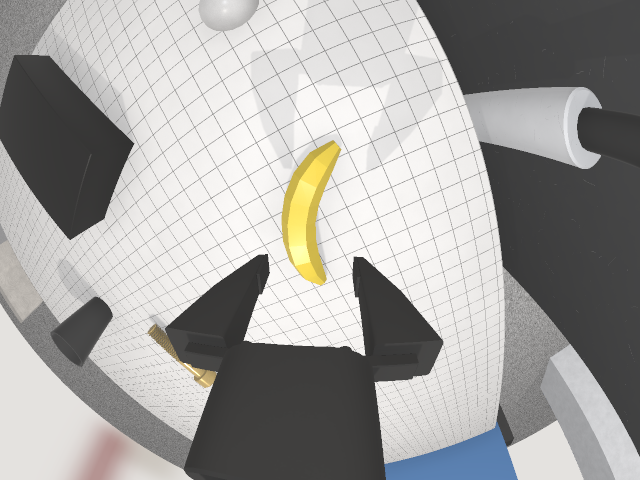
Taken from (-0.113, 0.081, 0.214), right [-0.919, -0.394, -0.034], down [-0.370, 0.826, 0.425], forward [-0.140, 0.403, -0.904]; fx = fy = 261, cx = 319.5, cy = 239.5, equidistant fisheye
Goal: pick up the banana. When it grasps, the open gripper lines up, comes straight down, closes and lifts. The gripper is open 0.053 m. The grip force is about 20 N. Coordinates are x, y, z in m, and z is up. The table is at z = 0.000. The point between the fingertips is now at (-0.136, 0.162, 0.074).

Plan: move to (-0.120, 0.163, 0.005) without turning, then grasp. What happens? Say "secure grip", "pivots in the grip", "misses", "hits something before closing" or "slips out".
secure grip

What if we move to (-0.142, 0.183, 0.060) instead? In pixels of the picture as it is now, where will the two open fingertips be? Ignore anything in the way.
(273, 279) and (346, 281)

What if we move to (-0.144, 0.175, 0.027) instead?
(285, 250) and (350, 252)

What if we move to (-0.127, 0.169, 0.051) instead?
(261, 250) and (335, 251)

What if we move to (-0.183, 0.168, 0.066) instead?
(333, 289) and (406, 289)

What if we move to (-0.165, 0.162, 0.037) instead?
(314, 253) and (382, 254)

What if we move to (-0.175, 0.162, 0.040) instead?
(325, 259) and (393, 261)

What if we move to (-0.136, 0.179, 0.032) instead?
(273, 253) and (339, 255)
